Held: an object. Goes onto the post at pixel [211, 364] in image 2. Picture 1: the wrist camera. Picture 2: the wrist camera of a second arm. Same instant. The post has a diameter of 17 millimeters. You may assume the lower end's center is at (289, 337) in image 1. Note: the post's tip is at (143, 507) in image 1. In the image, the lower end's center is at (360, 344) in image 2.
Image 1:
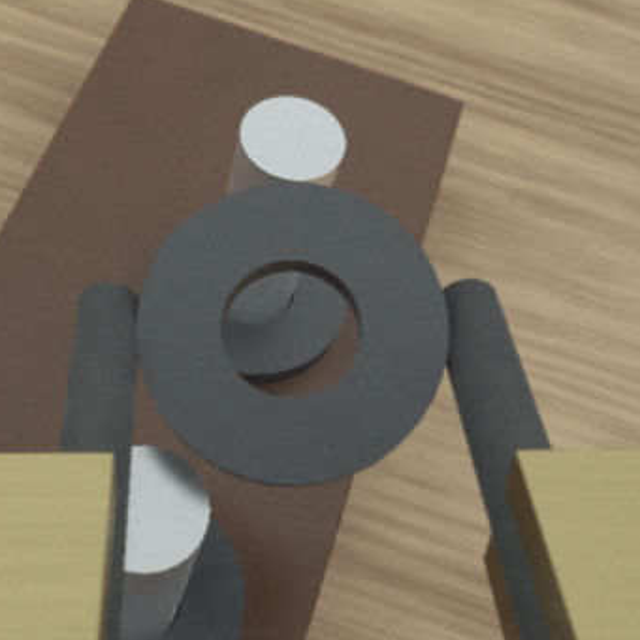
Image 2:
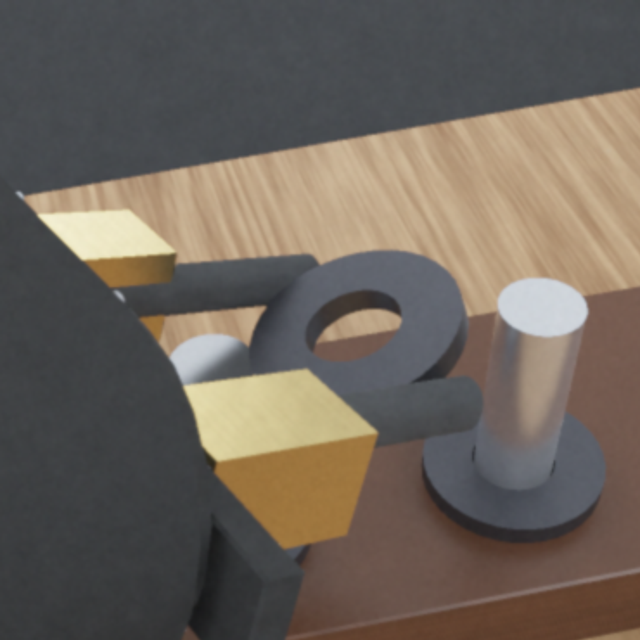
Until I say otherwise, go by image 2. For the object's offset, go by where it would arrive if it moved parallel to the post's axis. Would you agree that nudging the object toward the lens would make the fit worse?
Yes
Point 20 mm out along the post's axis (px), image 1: (154, 449)
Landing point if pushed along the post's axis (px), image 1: (278, 365)
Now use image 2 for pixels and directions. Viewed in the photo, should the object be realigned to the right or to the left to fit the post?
Left
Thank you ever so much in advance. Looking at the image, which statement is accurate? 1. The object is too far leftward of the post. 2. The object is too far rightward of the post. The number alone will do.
2
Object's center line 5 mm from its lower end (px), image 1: (290, 327)
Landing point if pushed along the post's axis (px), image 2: (358, 377)
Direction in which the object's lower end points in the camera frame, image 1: [0.08, 0.23, 0.97]
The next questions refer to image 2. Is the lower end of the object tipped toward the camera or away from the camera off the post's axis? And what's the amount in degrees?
0.2 degrees toward
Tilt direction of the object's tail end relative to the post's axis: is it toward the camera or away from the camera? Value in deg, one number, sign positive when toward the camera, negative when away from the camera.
-0.2
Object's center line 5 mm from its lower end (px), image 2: (352, 325)
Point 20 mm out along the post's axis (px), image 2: (206, 285)
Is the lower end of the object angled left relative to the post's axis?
No
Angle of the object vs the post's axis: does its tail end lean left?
Yes
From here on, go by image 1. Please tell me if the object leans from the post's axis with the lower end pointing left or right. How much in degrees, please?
5.1 degrees right
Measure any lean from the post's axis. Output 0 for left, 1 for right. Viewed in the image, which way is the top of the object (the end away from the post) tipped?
0
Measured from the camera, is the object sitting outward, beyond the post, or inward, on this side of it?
Outward
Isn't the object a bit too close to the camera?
No
